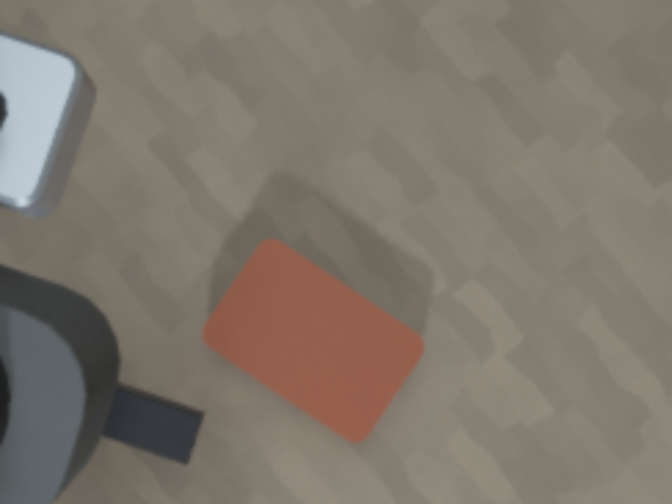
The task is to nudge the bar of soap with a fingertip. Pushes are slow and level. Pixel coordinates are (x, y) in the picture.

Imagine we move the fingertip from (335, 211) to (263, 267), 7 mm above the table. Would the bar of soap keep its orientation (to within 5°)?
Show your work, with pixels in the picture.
In the picture, it goes mostly left.
The center of mass is at (313, 341).
The push's line passes above the center of mass.
Pushing left, above the center of mass, turns it counterclockwise.
Answer: No
